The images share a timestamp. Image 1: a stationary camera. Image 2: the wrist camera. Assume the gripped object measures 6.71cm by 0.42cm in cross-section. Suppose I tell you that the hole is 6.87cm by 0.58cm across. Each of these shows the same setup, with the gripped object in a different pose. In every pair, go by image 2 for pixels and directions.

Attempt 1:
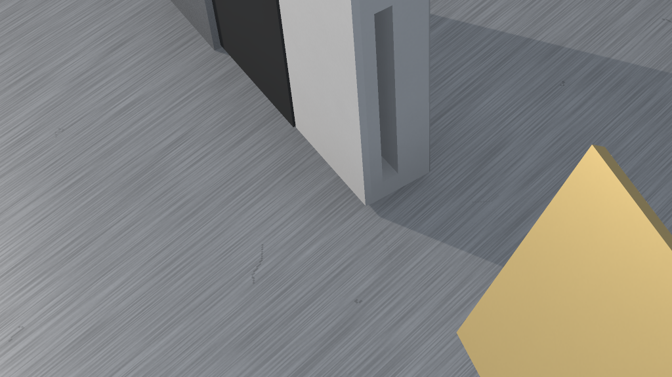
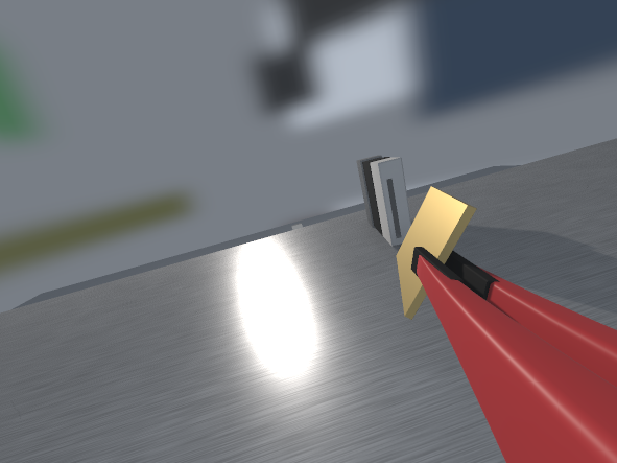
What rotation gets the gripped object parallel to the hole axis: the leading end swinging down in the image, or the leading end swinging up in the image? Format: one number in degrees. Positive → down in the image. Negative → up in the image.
0
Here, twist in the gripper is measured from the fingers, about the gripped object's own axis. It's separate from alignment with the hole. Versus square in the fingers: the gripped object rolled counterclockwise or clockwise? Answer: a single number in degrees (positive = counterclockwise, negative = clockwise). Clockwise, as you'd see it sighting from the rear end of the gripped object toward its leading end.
-17
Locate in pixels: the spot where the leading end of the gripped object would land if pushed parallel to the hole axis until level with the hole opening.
(393, 209)
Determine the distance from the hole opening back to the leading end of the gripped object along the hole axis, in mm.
63.1 mm

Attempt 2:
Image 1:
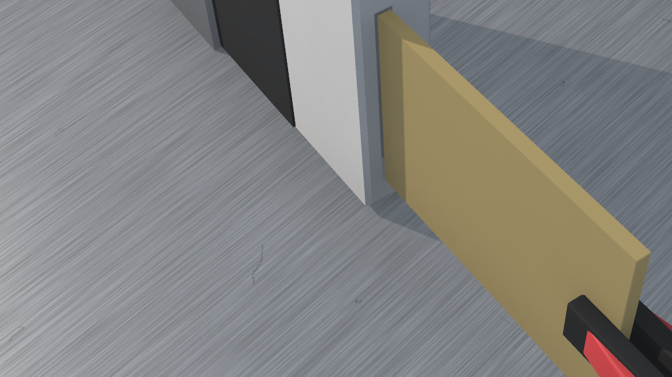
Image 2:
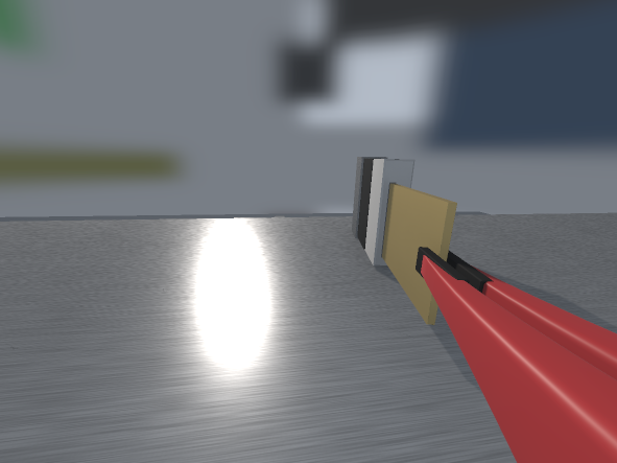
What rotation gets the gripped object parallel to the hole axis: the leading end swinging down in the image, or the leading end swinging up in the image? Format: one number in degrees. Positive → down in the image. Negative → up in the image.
0
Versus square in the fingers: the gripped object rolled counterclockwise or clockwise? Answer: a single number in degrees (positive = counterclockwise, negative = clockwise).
0
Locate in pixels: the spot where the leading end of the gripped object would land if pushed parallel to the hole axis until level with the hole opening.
(388, 221)
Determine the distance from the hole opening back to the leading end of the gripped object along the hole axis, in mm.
0.1 mm

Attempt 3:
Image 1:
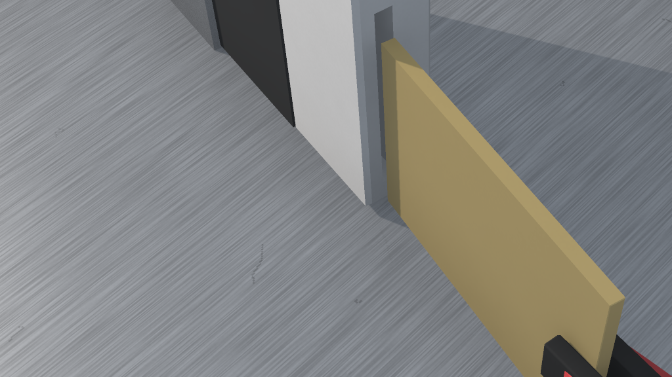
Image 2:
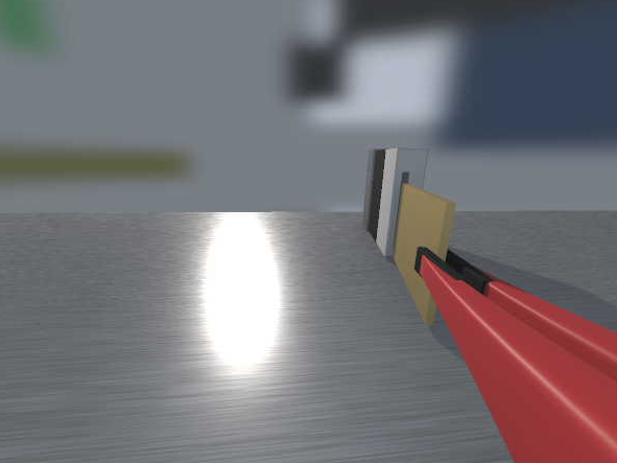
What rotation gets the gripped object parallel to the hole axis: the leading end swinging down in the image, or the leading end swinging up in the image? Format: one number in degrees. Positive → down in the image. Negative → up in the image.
0
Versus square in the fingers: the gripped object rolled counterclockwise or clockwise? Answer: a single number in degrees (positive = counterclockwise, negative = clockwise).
0
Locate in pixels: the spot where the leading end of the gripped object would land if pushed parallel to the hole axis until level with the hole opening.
(399, 221)
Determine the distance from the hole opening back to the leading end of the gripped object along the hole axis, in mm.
1.9 mm

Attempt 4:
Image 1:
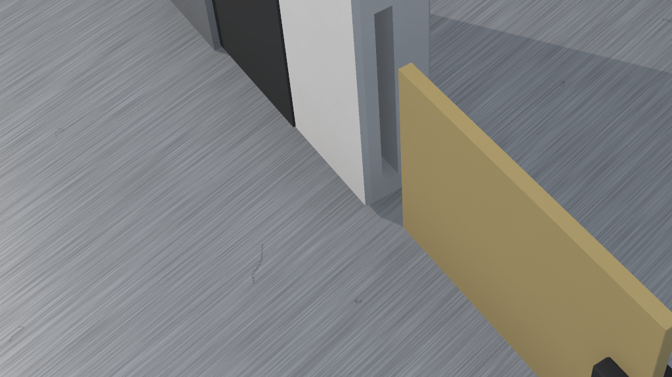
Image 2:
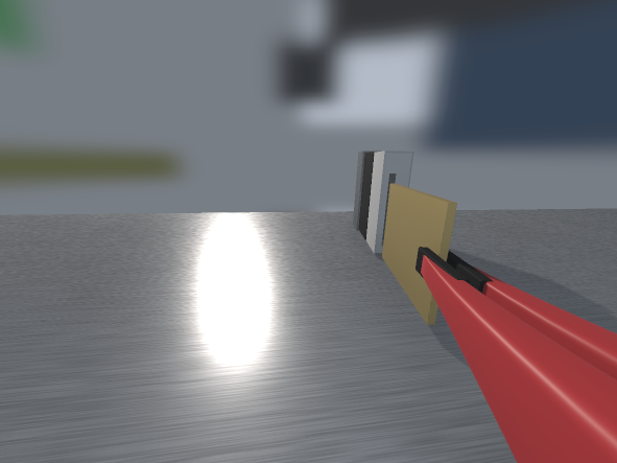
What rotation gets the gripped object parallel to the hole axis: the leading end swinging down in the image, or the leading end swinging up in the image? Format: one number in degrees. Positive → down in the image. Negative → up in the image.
0
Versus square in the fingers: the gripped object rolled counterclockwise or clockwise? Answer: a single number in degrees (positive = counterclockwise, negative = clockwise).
0
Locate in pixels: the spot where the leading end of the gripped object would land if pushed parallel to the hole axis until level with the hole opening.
(384, 218)
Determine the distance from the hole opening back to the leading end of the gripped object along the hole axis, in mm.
13.9 mm

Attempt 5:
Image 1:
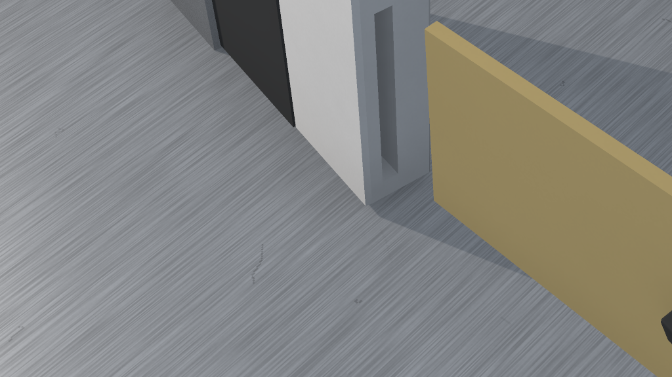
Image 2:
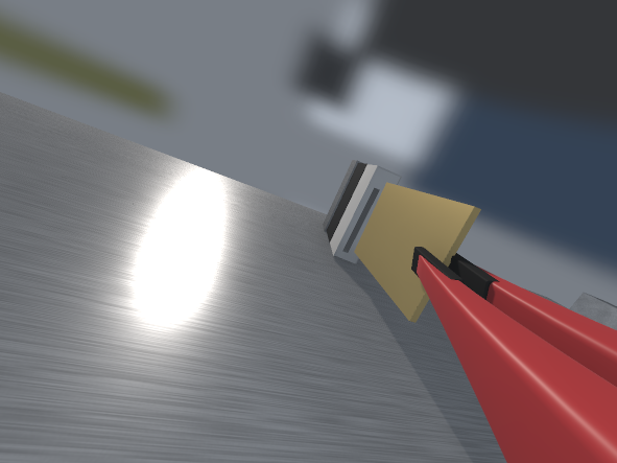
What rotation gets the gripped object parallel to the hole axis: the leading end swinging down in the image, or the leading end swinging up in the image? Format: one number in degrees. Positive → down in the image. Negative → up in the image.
1
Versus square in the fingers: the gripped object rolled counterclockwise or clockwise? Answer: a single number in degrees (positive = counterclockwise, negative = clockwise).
-20
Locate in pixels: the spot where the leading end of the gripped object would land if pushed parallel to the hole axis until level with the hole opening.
(366, 214)
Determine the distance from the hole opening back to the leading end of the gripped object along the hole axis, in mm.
20.3 mm
